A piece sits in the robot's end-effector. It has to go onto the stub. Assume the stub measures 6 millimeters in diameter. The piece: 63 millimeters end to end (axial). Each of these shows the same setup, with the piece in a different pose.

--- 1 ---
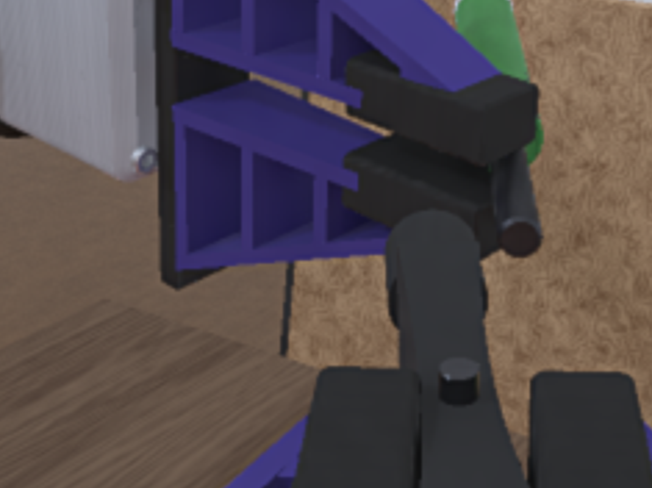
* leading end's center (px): (431, 251)

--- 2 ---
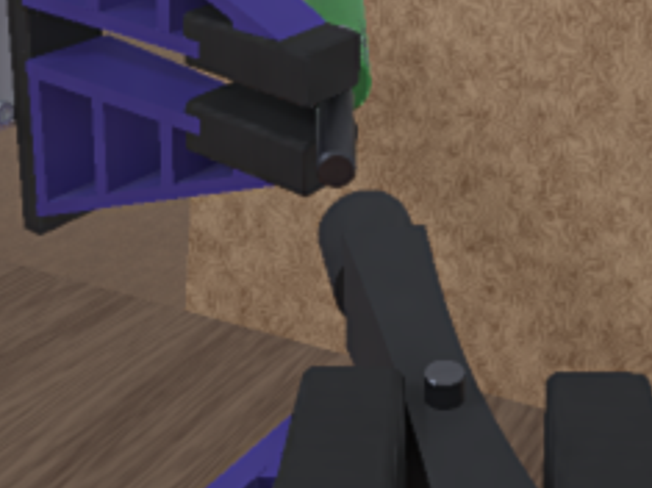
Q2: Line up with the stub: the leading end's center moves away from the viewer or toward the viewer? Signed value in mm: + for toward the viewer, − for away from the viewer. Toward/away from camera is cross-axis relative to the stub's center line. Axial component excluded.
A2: -1.5
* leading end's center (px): (364, 230)

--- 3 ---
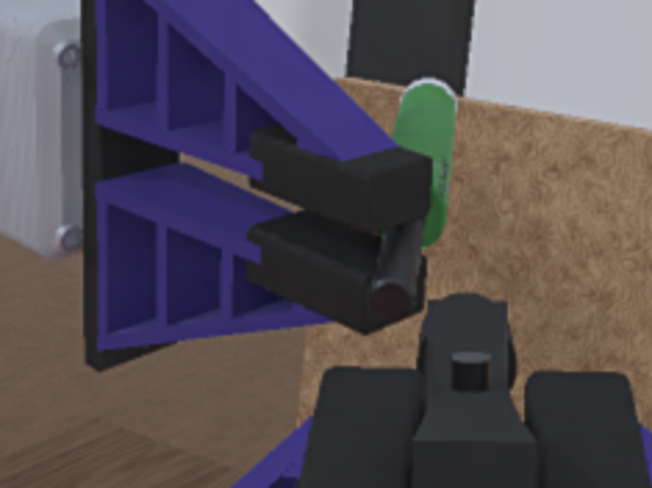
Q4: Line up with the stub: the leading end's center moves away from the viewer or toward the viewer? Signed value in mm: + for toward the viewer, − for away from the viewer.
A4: 3.2
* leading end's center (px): (465, 337)
